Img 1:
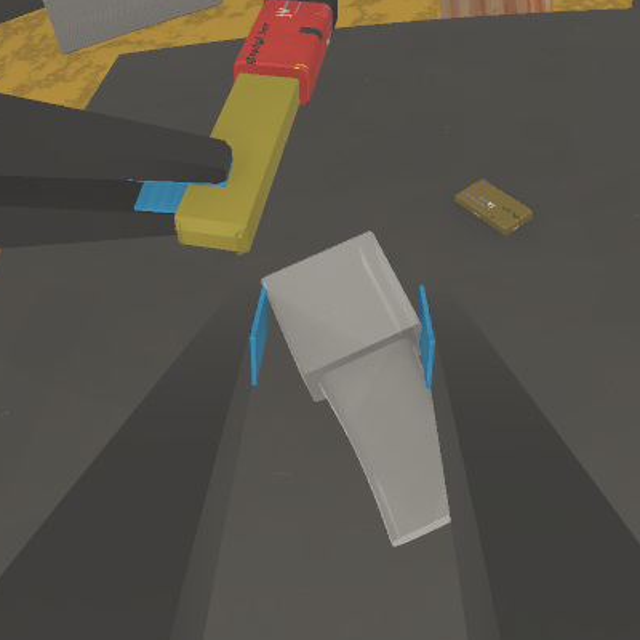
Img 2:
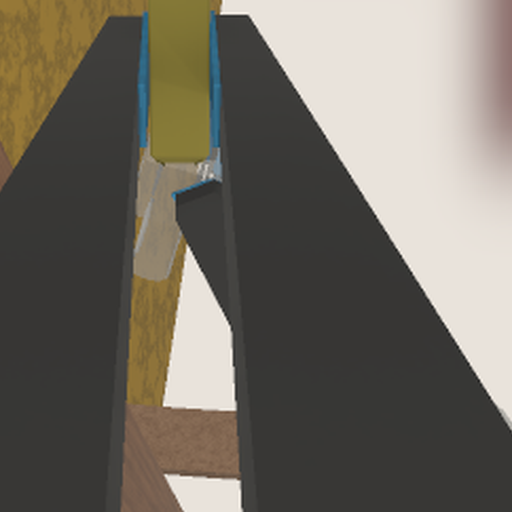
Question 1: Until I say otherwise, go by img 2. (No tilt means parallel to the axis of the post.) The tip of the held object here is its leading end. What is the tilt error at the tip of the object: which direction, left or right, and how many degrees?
Right, 9.6°
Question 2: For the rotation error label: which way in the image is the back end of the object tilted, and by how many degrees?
Left, 9.6°
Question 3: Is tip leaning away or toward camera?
toward
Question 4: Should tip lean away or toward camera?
away
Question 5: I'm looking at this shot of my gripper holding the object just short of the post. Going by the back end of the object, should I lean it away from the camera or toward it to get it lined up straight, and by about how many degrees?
Toward the camera, 32.8°
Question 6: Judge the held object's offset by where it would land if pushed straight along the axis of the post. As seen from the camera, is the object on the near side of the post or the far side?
far
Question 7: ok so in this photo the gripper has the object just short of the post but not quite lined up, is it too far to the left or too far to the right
too far to the right
